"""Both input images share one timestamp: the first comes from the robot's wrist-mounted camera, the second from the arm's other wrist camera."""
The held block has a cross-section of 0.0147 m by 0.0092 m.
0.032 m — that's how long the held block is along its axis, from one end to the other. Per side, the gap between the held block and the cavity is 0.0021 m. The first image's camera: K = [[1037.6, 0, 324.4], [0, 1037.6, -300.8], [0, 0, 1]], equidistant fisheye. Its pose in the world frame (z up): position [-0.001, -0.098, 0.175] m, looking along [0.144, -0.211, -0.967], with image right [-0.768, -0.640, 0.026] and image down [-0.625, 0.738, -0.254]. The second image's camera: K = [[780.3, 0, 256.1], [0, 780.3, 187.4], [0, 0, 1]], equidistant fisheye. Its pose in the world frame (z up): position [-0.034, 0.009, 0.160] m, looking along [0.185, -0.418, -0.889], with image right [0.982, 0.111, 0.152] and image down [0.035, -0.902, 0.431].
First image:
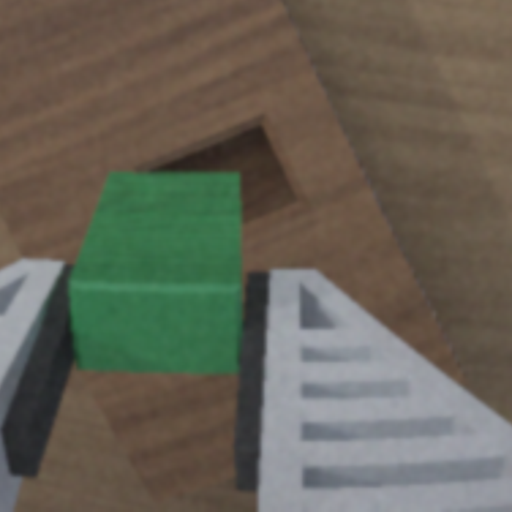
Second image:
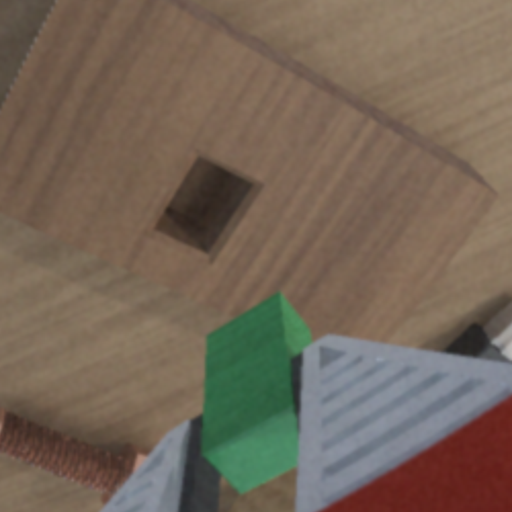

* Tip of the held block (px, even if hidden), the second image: [258, 330]
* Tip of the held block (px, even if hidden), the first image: [176, 208]
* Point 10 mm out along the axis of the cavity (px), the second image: [208, 233]
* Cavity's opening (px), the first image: [222, 188]

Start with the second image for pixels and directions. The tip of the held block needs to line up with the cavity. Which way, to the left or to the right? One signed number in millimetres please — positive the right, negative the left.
-4.7

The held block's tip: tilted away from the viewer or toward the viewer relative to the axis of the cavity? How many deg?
Away, 5.6°

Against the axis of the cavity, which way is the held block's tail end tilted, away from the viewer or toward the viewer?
Toward

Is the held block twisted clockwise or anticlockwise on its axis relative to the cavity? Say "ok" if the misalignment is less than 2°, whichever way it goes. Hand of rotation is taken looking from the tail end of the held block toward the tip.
Clockwise

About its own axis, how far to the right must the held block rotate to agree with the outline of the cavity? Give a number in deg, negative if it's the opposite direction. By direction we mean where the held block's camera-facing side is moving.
-23.9

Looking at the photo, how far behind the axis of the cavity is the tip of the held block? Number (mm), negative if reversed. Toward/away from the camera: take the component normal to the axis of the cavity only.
4.4

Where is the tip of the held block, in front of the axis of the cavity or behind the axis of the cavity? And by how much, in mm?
Behind, 4.4 mm
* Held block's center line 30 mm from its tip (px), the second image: [265, 446]
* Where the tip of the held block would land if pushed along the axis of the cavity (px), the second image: [229, 222]
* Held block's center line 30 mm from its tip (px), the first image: [157, 324]
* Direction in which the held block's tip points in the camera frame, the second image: [-0.03, -0.37, 0.93]

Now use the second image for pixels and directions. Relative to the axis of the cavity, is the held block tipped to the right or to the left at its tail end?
Left

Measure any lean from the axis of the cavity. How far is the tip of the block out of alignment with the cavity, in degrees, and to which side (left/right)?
6.0 degrees, right
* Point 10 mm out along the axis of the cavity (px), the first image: [217, 203]

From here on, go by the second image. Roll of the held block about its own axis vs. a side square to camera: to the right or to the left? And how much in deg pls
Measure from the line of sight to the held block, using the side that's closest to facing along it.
Left, 31.2°
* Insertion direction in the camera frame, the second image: [-0.15, -0.43, 0.89]
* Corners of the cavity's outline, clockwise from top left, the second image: [198, 158], [255, 186], [208, 257], [153, 232]
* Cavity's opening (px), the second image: [203, 209]
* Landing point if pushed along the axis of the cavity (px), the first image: [205, 151]

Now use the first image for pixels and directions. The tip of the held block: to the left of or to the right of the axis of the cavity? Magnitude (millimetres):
Left, 2.6 mm

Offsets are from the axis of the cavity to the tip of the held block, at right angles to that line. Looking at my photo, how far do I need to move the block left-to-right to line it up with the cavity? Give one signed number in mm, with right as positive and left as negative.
+2.6 mm
